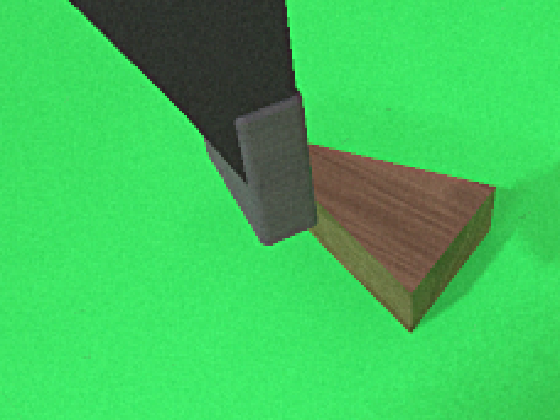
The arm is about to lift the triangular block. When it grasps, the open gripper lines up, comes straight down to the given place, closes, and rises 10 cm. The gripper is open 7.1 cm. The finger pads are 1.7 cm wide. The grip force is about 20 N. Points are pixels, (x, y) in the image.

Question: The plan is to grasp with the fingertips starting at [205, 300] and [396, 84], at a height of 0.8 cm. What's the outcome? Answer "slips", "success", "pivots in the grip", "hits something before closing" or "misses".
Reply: success
